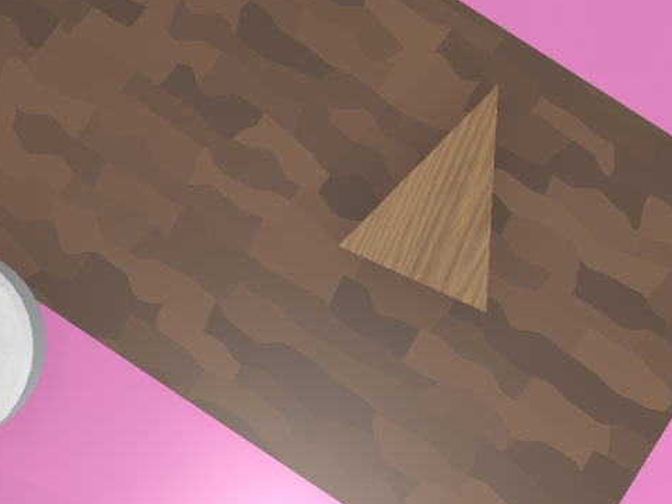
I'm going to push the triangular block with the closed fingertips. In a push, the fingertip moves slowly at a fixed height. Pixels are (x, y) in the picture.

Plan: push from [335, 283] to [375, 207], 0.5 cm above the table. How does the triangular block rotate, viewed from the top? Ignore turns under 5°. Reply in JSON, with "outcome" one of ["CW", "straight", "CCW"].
{"outcome": "CW"}
